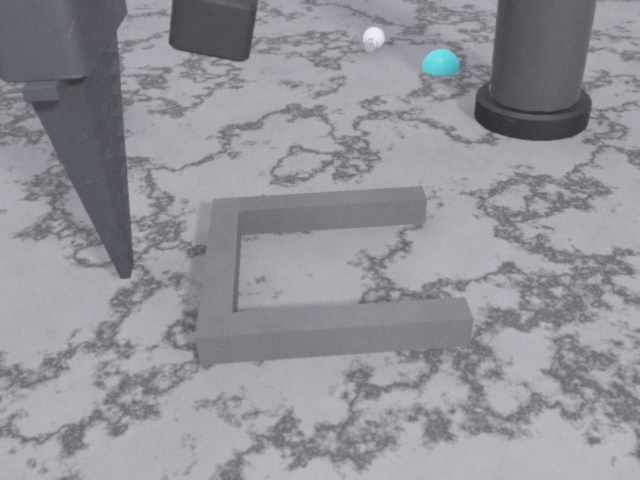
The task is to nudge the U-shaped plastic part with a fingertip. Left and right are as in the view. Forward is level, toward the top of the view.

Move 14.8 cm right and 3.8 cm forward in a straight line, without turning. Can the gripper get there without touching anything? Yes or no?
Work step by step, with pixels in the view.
Path of the gripper's tip: [127, 272] to [389, 227]
Height above the table: 1.1 cm to 1.1 cm
After 4.2 cm, a finger hits the U-shaped plastic part at [206, 252].
Answer: No
